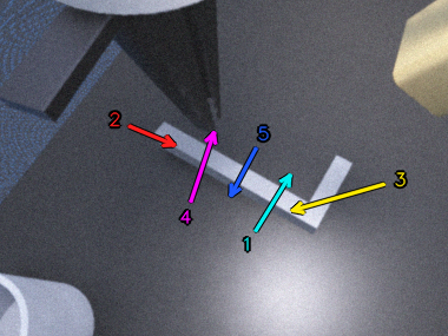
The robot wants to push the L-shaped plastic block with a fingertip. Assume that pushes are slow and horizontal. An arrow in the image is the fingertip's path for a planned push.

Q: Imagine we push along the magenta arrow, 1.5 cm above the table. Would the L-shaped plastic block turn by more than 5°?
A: Yes
